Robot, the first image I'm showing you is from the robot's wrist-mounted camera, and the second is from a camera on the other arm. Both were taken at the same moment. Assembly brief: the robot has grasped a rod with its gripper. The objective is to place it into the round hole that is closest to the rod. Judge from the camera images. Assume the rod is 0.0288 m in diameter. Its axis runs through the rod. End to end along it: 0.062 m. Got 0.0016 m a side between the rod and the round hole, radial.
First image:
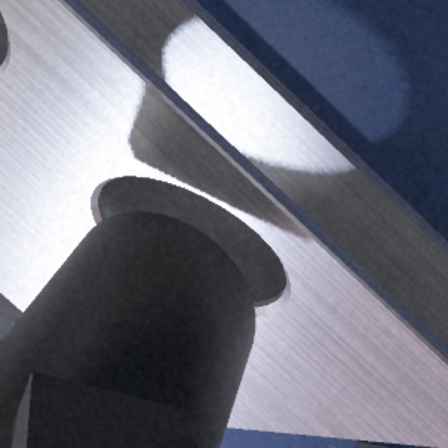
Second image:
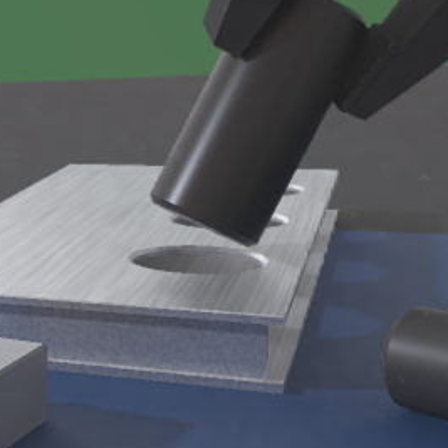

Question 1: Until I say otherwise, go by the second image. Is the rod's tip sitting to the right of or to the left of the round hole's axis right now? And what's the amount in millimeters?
0.6 mm right
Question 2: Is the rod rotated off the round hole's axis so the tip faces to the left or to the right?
left
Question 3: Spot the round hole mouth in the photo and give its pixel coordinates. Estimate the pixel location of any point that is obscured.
[196, 258]
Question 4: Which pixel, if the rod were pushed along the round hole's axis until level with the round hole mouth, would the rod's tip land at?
[199, 258]
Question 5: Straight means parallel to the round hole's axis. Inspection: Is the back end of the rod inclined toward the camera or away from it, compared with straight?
The back end is inclined 12.7° away from the camera.
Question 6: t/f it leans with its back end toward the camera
false
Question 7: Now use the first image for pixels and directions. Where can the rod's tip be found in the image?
[161, 294]
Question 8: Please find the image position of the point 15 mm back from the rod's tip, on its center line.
[127, 356]
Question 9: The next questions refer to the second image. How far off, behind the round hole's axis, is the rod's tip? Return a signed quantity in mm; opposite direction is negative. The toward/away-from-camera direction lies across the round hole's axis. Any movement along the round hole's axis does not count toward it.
0.3
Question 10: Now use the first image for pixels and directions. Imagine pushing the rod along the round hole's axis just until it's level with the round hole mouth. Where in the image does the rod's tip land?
[184, 246]
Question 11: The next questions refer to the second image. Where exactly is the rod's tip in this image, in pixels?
[199, 224]
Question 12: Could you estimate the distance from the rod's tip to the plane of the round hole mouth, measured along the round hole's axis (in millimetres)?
8.9
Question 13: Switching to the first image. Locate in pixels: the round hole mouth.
[183, 248]
